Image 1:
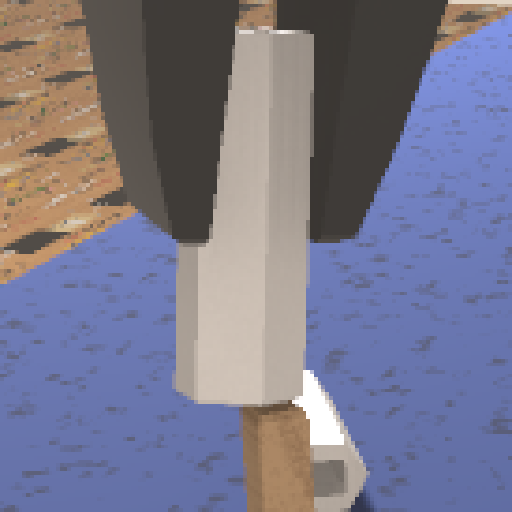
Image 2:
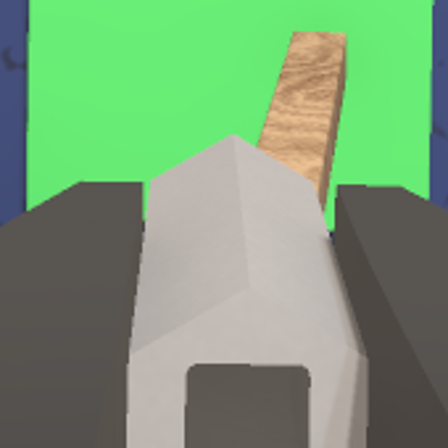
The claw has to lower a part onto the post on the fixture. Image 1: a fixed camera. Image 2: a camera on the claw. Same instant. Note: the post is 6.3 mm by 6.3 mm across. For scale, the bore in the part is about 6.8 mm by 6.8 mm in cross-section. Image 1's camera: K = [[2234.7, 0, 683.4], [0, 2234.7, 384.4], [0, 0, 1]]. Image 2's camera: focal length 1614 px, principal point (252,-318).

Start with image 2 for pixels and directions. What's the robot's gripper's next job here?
Tilt the part's back end 6° left and 8° away from the camera, pivoting on its leading end. Shift the part 3.8 mm right and 1.1 mm away from the camera. Then guide it straight on.
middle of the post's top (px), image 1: (273,405)
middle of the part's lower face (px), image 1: (239,394)
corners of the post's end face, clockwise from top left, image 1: (244,402), (286,394), (303,408), (260,416)
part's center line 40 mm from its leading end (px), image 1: (247,46)
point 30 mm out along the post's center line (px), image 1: (256,152)
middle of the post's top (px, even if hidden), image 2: (274,249)
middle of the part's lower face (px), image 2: (231,228)
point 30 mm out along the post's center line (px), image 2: (231,428)
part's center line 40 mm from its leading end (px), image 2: (246,415)
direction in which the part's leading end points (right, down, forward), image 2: [-0.03, 0.08, 1.00]
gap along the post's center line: 1.3 mm
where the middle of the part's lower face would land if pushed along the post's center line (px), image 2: (232,222)
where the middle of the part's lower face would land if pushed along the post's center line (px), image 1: (240,405)
